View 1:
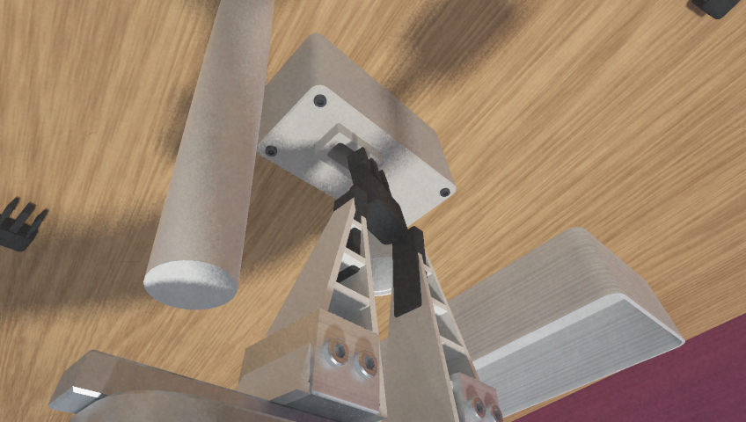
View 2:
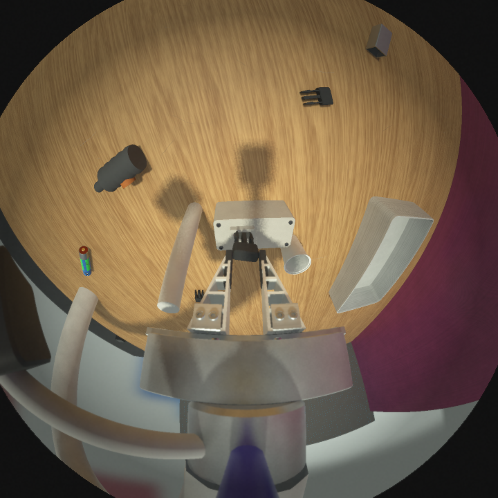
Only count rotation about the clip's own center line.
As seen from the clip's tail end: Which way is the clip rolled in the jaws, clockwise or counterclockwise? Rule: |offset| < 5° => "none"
clockwise

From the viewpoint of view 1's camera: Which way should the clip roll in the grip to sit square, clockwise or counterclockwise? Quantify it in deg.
counterclockwise, 13°

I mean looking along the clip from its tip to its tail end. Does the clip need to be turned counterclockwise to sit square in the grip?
no
